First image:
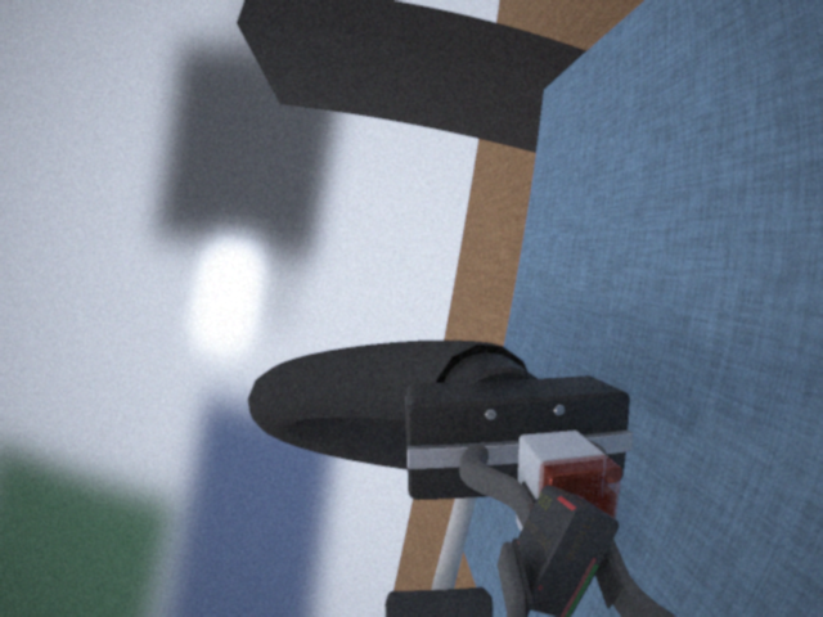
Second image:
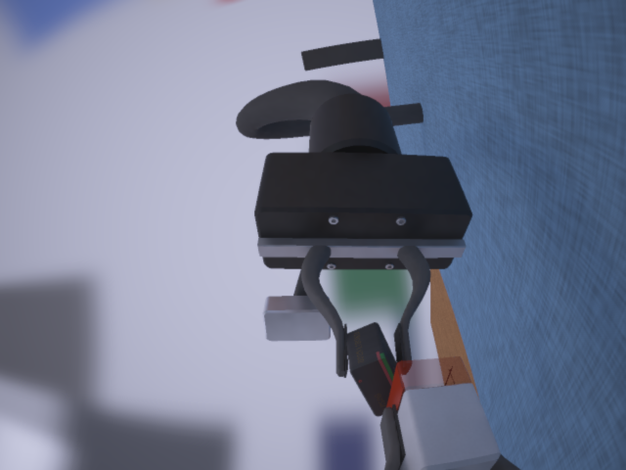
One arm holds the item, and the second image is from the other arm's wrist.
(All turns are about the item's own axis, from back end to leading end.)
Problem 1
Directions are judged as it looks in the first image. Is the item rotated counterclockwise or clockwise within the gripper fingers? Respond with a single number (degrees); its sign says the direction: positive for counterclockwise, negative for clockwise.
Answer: -26.0
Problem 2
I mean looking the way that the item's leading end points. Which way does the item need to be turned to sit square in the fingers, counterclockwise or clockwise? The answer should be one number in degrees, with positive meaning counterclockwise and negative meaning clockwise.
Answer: 26.0
